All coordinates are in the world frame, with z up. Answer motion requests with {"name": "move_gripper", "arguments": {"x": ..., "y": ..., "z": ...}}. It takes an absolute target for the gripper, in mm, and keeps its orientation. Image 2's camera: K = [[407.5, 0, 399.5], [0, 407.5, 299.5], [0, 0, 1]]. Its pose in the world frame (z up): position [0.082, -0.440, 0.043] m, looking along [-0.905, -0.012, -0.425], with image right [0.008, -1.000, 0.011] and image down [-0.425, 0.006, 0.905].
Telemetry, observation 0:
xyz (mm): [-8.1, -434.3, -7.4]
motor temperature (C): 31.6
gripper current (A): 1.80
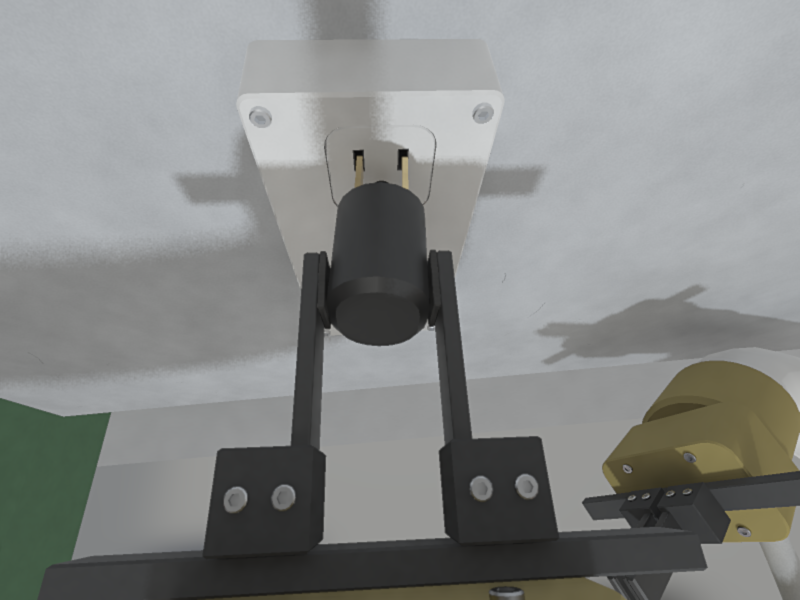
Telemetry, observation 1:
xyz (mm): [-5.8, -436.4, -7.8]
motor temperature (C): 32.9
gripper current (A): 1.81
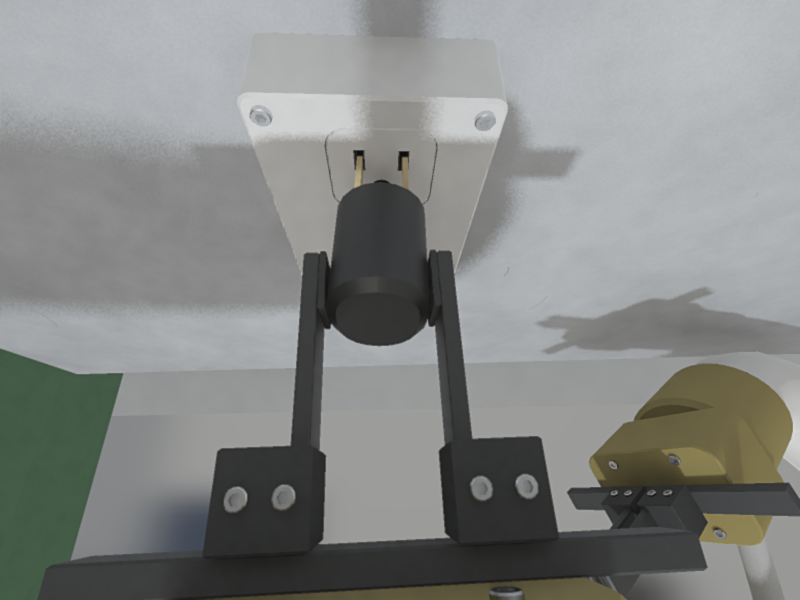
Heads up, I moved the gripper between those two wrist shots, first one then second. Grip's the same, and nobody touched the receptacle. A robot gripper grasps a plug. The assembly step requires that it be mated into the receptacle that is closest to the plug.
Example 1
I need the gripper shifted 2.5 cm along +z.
{"name": "move_gripper", "arguments": {"x": -5.8, "y": -436.4, "z": 17.2}}
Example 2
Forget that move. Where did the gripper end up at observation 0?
[-8.1, -434.3, -7.4]
